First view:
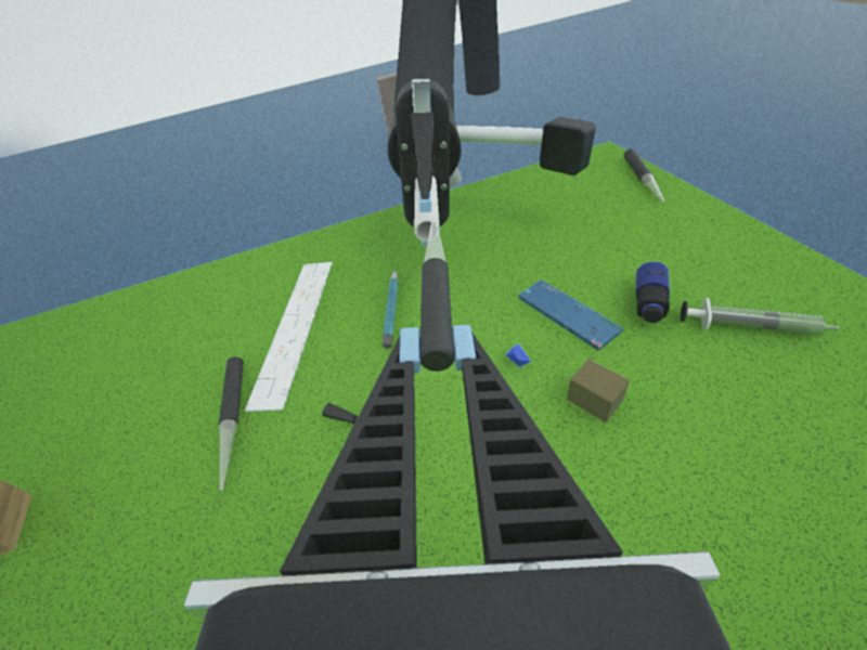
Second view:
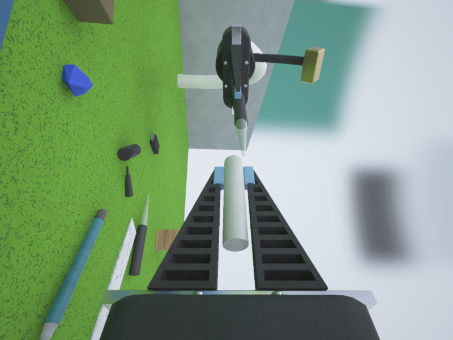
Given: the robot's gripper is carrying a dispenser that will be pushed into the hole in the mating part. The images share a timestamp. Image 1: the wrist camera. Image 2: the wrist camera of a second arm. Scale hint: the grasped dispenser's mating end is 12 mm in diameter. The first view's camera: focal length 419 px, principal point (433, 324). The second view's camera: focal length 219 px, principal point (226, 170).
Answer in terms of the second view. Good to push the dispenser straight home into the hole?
Not yet. Move the dispenser 9.0 mm left and 4.0 mm away from the camera. Then guide it straight in.
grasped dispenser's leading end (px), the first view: (434, 219)
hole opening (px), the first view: (427, 230)
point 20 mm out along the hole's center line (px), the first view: (427, 247)
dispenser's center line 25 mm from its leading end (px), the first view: (434, 240)
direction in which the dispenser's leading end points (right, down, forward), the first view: [-0.01, -0.65, 0.76]
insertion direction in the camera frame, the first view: [-0.03, -0.65, 0.76]
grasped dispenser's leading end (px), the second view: (243, 155)
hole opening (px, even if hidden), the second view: (233, 162)
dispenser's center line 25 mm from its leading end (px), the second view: (242, 139)
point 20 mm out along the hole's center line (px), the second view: (233, 148)
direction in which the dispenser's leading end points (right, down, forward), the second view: [-0.01, 0.65, -0.76]
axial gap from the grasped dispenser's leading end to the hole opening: 3.0 mm
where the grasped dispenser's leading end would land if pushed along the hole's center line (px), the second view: (244, 157)
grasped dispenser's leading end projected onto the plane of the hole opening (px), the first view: (433, 217)
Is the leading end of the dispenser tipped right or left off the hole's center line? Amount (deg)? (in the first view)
right, 1°
